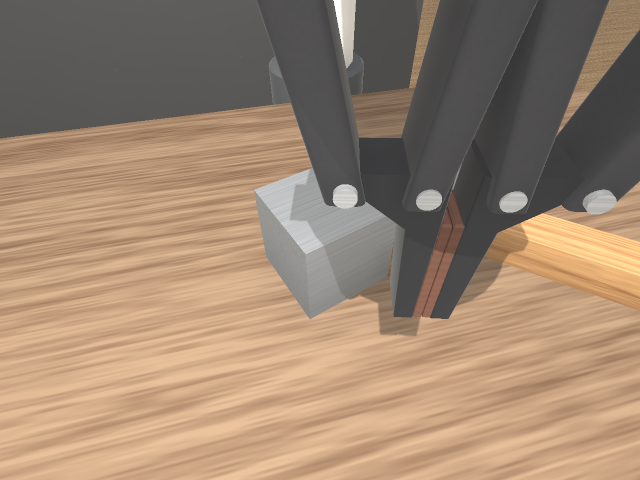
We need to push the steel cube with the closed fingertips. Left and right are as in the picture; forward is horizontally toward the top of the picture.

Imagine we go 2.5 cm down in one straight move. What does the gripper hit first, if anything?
Nothing
